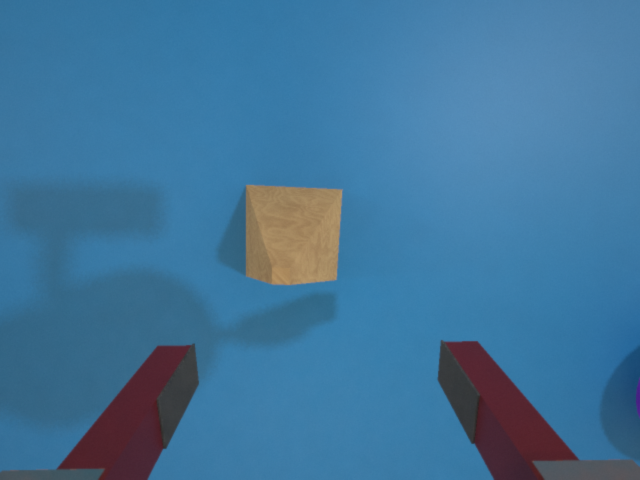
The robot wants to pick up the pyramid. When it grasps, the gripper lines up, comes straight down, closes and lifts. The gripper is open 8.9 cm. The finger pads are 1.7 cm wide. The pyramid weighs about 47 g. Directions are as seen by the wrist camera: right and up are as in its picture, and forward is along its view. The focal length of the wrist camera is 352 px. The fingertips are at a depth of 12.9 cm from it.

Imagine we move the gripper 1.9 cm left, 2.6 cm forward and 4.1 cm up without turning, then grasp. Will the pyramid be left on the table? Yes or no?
No

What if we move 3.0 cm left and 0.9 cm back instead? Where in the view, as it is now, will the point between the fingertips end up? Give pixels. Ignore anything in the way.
[230, 371]

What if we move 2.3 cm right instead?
[380, 362]

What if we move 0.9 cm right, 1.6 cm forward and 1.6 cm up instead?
[341, 310]

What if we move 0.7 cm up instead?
[318, 343]
